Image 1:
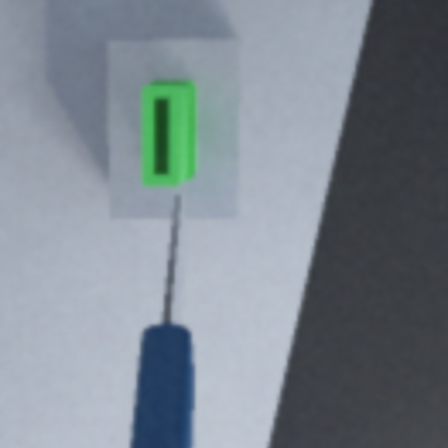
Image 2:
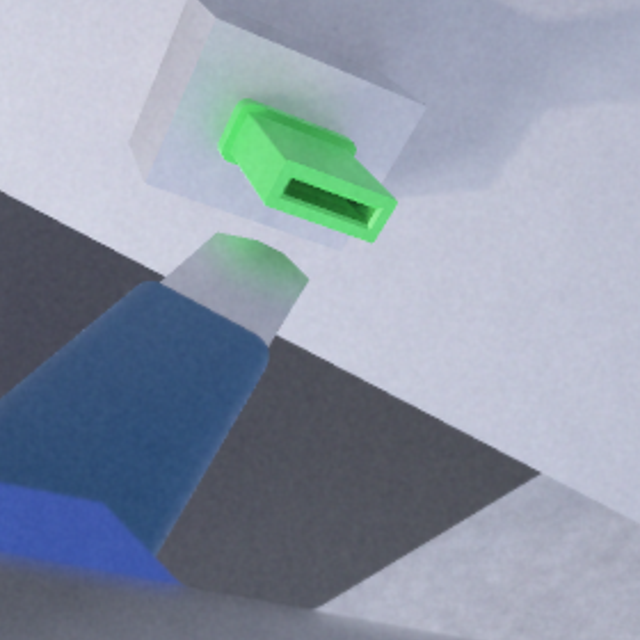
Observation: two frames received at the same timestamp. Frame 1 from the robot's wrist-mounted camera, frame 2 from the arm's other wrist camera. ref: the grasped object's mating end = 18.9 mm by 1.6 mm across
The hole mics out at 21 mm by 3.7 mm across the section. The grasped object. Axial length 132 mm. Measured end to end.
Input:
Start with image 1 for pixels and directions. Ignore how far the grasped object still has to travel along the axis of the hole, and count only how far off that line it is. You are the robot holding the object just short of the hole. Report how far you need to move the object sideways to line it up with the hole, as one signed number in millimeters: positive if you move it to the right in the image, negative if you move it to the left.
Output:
-7 mm
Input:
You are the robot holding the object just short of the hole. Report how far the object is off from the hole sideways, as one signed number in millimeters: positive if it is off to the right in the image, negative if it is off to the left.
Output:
+7 mm
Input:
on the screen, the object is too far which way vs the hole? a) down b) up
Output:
a
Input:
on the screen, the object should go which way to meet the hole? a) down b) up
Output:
b
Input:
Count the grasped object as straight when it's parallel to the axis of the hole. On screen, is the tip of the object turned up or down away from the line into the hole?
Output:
up
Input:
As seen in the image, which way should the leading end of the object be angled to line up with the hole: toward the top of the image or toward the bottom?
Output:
bottom
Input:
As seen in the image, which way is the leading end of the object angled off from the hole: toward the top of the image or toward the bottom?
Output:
top
